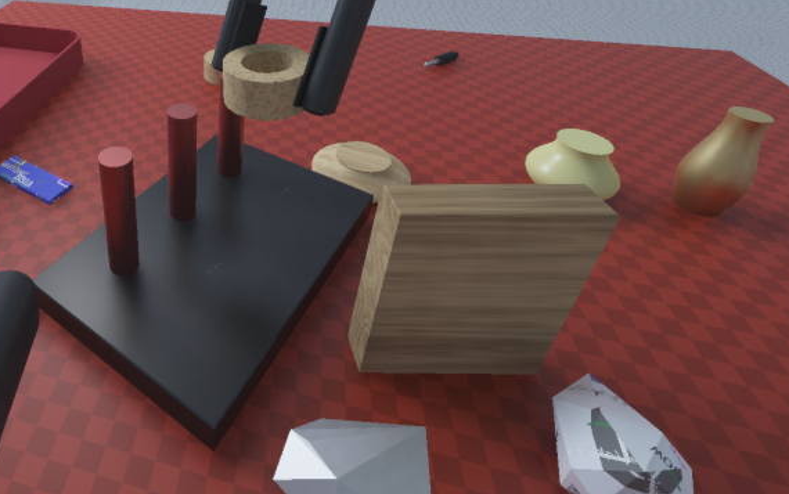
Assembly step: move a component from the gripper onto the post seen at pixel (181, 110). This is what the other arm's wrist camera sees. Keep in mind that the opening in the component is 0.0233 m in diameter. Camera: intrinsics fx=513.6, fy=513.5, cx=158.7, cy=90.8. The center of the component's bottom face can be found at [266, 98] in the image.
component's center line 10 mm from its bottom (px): [267, 79]
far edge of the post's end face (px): [183, 103]
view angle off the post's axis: 58.9 degrees
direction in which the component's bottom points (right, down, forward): [0.09, 0.87, 0.48]
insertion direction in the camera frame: [0.03, 0.88, 0.48]
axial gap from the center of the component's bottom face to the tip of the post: 11.6 mm
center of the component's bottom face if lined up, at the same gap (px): [181, 90]
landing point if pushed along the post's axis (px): [265, 119]

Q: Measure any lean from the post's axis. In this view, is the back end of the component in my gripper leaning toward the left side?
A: Yes

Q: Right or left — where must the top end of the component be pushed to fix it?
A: It must be pushed to the right.

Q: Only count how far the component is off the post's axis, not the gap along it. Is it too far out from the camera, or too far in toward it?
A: Too far in toward the camera, 4.2 mm.

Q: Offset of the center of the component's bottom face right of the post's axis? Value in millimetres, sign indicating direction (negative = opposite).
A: 40.3

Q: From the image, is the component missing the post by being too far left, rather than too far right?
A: No
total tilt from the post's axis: 3.8 degrees
